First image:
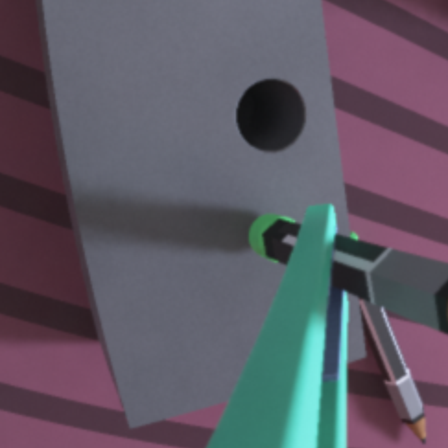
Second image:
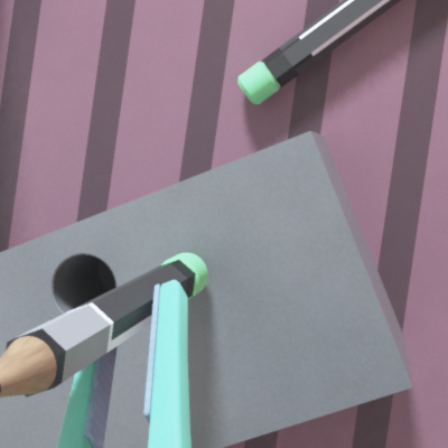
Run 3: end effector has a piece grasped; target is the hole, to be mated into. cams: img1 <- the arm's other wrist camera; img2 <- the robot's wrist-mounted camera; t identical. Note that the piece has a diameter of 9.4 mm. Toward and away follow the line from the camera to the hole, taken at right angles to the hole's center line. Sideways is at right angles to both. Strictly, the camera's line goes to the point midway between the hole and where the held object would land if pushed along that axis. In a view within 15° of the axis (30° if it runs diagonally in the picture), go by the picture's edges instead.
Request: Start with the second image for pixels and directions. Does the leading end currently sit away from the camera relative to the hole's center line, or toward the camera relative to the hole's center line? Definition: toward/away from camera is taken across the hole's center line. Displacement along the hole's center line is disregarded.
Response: toward

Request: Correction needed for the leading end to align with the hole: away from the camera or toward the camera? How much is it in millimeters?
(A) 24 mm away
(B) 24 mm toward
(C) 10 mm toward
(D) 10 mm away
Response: A

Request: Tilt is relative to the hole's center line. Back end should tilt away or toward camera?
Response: toward

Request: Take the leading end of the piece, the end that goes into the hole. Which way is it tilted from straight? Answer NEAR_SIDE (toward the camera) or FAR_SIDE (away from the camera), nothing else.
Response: NEAR_SIDE
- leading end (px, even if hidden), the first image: (268, 235)
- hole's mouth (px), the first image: (271, 115)
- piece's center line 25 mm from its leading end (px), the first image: (313, 251)
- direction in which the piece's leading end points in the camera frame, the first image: [-0.44, 0.01, 0.90]
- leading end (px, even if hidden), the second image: (188, 273)
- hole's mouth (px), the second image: (83, 288)
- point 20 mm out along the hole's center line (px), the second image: (52, 302)
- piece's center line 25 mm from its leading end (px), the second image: (150, 295)
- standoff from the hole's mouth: 2 mm
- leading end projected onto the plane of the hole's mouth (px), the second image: (190, 272)
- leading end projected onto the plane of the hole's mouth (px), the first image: (266, 233)
